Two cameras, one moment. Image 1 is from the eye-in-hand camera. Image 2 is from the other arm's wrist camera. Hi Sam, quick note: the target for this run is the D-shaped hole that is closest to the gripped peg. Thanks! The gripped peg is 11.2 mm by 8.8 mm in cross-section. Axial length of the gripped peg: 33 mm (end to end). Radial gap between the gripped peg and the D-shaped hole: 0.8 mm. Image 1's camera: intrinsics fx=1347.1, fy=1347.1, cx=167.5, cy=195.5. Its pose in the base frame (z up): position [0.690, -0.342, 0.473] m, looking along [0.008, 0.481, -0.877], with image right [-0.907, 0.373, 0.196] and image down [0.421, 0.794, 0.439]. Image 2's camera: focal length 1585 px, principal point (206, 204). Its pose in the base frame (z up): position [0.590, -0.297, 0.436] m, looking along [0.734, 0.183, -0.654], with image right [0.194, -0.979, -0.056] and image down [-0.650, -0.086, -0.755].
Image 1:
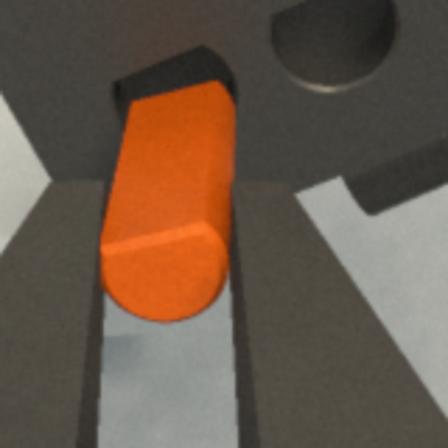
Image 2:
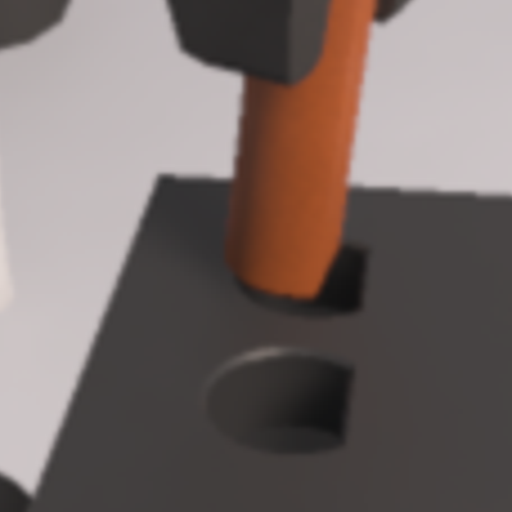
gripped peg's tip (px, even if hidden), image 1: (182, 116)
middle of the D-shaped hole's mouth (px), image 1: (174, 97)
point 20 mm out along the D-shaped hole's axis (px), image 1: (174, 196)
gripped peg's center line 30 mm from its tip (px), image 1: (164, 254)
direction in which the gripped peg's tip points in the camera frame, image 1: [0.06, -0.45, 0.89]
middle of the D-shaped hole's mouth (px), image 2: (314, 274)
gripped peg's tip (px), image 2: (289, 267)
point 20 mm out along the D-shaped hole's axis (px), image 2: (319, 56)
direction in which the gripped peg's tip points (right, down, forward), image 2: [-0.09, 0.88, 0.48]
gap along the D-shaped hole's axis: 0.5 mm
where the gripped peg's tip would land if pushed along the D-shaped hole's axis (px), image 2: (289, 272)
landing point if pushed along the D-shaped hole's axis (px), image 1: (182, 113)
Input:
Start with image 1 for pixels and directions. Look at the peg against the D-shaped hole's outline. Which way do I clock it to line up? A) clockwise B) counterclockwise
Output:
B
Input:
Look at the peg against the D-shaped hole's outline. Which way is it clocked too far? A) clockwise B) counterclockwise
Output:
A
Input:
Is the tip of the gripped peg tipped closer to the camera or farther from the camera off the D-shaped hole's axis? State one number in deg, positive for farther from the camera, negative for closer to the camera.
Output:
+5
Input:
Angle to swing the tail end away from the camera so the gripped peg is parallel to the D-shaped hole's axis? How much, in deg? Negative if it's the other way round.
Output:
+5
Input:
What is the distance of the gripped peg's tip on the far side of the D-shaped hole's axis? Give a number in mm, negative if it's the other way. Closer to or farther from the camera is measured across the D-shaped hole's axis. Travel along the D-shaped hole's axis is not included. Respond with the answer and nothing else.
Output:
+1.9
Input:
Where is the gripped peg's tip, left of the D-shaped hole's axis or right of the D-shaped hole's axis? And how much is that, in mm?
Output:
right, 0.9 mm
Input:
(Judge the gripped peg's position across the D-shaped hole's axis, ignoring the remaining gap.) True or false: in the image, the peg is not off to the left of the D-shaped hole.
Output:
True
